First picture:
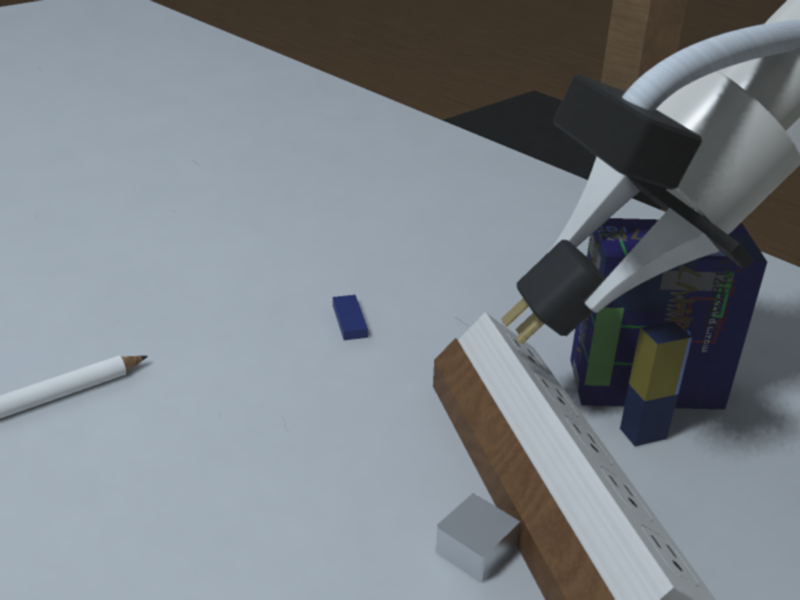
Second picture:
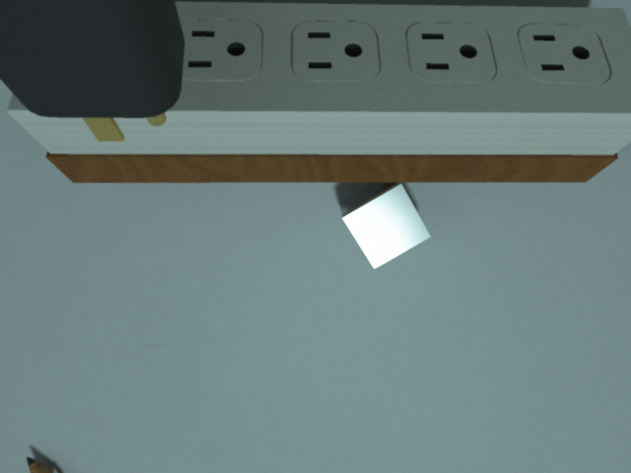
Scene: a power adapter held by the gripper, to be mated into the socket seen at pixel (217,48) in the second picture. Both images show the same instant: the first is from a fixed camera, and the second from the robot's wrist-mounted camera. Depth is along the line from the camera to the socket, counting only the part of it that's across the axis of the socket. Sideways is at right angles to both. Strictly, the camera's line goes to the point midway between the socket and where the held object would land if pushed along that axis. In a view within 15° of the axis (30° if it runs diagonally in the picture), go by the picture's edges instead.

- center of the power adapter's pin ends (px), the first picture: (514, 334)
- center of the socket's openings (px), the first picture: (556, 393)
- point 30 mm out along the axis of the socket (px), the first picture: (596, 354)
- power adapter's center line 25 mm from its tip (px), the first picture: (549, 301)
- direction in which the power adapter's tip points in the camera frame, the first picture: [-0.68, 0.68, 0.26]
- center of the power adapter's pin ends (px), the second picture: (135, 120)
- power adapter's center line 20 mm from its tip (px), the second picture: (105, 63)
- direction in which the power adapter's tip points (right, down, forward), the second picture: [-0.08, 0.36, 0.93]
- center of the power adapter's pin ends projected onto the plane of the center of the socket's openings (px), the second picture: (146, 138)
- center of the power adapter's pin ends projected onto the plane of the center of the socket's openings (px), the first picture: (503, 346)

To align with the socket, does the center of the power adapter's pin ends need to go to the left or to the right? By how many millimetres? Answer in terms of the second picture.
right, 30 mm

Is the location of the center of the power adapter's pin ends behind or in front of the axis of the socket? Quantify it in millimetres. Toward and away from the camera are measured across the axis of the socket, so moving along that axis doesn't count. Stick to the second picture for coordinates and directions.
in front, 25 mm

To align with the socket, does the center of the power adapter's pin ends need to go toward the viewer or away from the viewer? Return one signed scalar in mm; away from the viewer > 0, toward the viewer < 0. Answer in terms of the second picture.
25

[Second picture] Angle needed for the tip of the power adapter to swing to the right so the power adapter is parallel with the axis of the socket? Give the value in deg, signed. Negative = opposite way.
3

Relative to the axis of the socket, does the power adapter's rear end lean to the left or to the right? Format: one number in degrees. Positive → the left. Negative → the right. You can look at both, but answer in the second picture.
-3
